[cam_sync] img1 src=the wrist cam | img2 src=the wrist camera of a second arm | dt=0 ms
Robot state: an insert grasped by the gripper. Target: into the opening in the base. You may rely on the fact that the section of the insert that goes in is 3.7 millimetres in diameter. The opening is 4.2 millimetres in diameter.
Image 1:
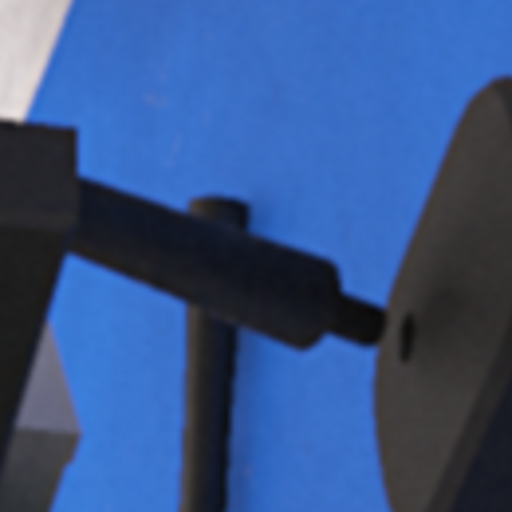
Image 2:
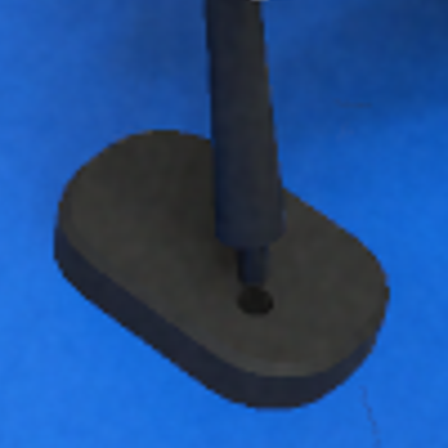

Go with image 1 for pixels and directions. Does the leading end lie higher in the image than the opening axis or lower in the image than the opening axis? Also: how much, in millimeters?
0 mm
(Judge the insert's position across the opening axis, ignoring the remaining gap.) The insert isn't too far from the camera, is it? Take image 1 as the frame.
No, it isn't.
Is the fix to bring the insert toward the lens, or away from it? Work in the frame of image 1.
Away from the lens, 1 mm.
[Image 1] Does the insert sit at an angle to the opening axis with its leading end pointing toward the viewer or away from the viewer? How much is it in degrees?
18 deg away
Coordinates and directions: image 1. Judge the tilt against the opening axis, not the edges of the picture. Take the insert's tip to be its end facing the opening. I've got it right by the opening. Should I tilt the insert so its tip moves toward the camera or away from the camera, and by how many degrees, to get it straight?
Tip toward the camera, 18°
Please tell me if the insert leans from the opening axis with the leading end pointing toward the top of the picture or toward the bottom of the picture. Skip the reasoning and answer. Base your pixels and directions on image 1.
down
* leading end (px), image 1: (374, 327)
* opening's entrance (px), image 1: (406, 337)
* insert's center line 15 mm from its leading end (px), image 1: (221, 269)
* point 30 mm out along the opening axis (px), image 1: (41, 294)
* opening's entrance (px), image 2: (255, 301)
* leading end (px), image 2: (254, 276)
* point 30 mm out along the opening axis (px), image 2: (309, 114)
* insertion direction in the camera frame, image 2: [0.01, 0.55, 0.84]
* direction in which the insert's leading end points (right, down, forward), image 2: [0.21, 0.76, 0.61]
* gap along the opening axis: 3 mm
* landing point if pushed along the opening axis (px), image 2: (249, 294)
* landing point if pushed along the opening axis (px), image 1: (411, 332)
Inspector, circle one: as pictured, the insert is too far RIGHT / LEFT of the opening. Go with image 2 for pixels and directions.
Left
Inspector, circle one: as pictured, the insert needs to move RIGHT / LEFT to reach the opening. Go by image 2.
Right
